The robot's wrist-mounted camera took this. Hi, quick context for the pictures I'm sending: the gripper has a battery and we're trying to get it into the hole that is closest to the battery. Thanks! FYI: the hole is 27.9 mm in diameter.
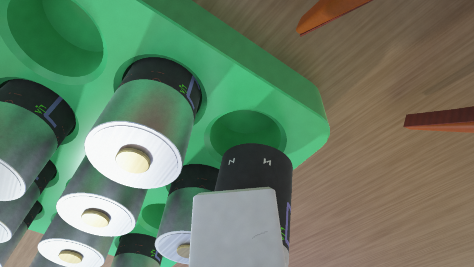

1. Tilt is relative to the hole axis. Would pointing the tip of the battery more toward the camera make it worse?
Yes

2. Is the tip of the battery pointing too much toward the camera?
Yes

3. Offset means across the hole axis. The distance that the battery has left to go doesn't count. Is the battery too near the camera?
No

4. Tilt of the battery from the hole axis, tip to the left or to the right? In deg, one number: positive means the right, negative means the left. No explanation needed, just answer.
6
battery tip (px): (256, 164)
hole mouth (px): (245, 142)
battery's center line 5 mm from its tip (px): (255, 176)
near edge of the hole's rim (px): (245, 113)
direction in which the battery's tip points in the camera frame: [0.16, -0.75, 0.64]
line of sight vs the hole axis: 43 deg
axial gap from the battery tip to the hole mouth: 9.0 mm
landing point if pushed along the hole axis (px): (256, 147)
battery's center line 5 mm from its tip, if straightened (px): (256, 175)
